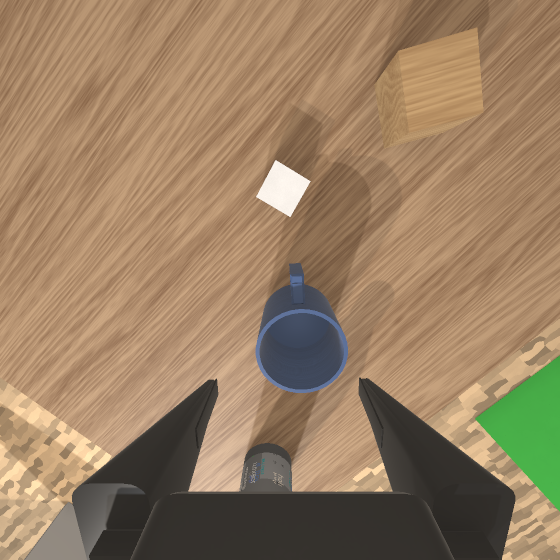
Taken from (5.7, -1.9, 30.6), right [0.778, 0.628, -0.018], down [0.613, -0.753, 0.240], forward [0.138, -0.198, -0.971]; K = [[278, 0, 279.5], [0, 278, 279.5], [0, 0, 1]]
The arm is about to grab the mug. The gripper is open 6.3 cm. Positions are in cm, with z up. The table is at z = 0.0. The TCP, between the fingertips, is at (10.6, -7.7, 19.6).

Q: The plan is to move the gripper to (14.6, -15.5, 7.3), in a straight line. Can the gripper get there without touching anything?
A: No.

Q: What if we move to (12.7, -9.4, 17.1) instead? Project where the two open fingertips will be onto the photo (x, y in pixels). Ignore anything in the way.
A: (241, 400) and (354, 399)

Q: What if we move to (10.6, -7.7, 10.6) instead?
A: (245, 314) and (328, 313)

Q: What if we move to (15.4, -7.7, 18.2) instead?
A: (297, 421) and (419, 420)

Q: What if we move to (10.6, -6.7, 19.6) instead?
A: (231, 370) and (375, 369)

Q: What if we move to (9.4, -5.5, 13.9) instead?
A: (244, 296) and (345, 295)

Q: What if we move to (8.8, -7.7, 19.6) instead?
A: (184, 363) and (327, 361)

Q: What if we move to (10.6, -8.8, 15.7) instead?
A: (223, 358) and (329, 357)

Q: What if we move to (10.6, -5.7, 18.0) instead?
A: (250, 338) and (379, 336)
